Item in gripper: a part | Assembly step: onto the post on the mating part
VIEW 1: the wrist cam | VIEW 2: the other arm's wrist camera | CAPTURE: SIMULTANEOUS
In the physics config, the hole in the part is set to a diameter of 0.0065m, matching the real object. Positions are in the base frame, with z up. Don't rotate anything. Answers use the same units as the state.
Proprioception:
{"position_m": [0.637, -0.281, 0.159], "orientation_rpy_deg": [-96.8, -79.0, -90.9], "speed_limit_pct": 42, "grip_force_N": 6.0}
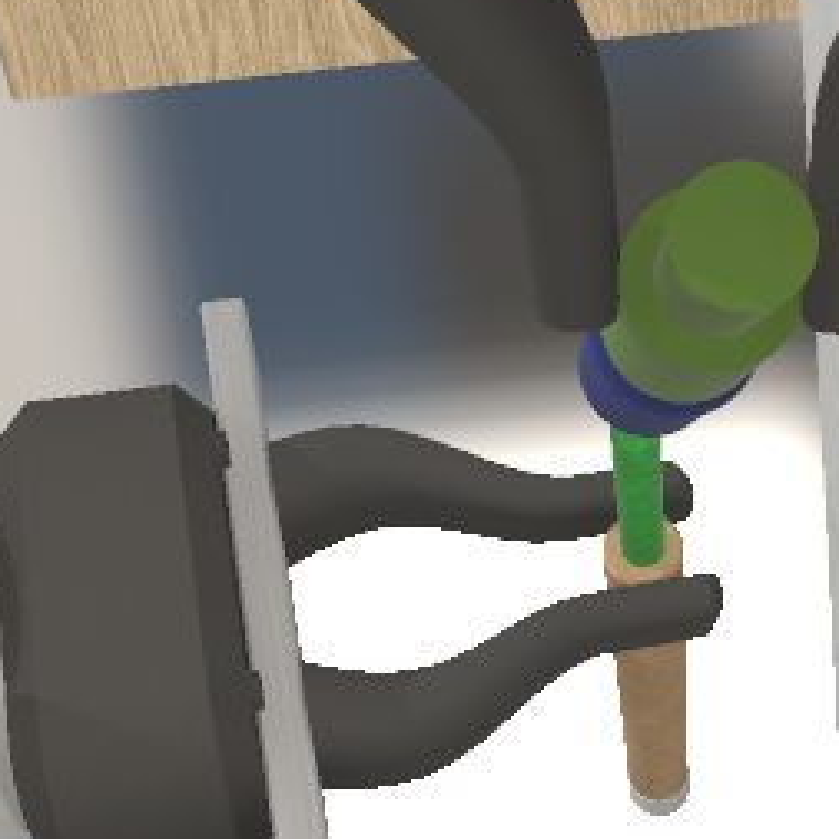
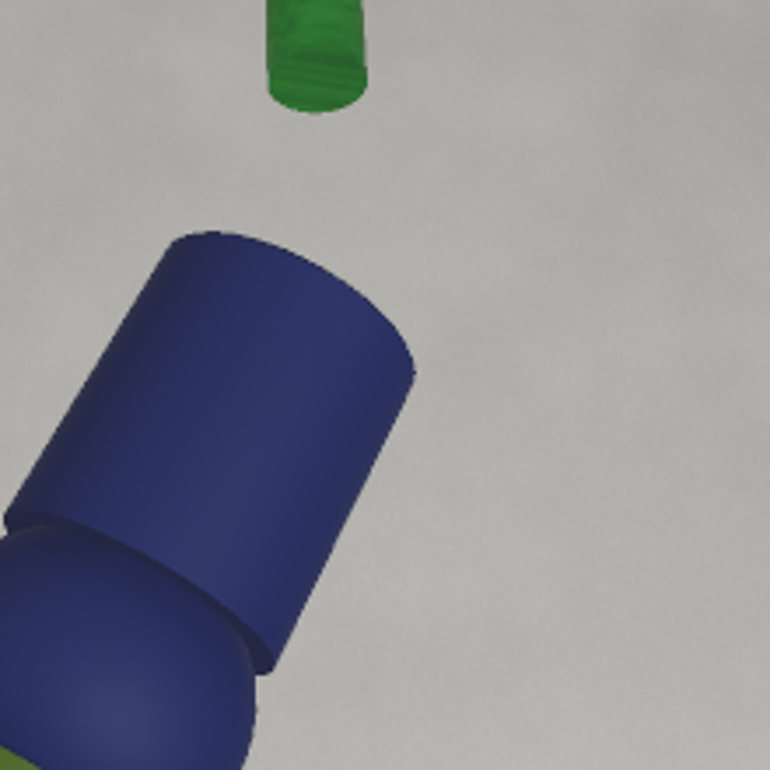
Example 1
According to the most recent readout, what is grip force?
6.0 N
